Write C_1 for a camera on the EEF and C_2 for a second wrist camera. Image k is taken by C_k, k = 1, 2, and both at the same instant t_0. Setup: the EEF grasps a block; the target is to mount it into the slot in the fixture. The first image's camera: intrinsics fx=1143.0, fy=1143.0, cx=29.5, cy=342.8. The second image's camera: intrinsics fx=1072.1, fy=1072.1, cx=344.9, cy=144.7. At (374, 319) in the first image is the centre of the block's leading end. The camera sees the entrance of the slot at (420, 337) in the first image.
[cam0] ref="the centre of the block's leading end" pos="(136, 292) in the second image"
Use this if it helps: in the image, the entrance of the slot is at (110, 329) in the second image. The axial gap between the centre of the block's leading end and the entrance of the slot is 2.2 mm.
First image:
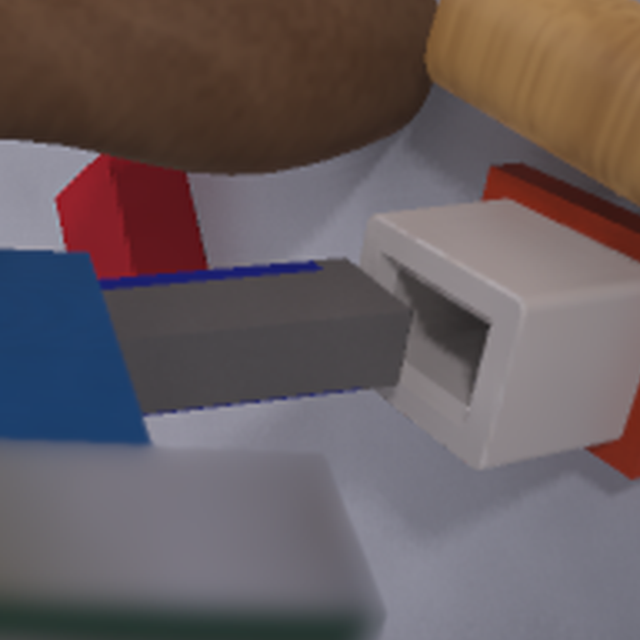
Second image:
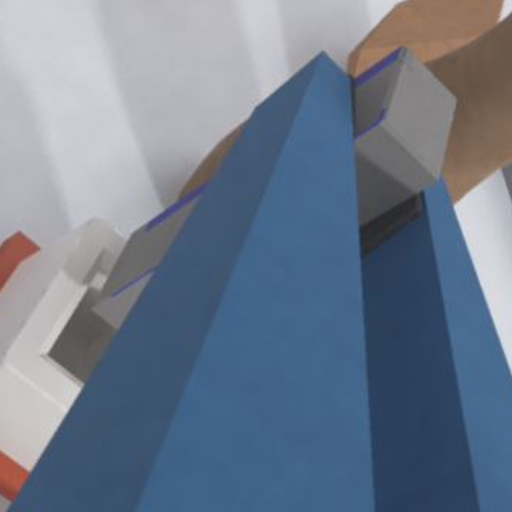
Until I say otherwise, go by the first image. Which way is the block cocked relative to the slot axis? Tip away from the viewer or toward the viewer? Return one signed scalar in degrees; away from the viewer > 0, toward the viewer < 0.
-6
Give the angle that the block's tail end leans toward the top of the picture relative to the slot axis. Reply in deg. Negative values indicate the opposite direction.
3
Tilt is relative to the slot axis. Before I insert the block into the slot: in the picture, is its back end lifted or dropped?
Lifted
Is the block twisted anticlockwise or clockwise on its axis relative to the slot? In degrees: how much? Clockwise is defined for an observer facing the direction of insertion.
0°
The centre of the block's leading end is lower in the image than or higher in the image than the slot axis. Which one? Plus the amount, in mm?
Higher, 3.1 mm
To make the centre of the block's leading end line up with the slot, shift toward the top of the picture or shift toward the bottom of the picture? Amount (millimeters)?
Down, 3.1 mm
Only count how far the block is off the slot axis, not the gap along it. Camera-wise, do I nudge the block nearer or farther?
nearer
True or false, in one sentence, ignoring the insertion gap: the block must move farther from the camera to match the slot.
False, it must not move farther from the camera.
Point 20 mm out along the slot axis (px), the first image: (281, 360)
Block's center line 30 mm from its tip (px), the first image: (151, 342)
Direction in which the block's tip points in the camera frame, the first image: [0.96, -0.10, 0.24]
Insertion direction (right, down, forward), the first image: [0.93, -0.14, 0.35]
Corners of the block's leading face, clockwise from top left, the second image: (131, 239), (175, 276), (141, 348), (92, 309)
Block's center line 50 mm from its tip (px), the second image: (380, 135)
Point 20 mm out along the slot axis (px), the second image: (192, 289)
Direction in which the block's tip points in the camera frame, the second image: [-0.70, 0.46, 0.55]
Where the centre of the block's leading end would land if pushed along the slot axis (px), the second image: (127, 296)
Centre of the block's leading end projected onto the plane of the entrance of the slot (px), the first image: (389, 317)
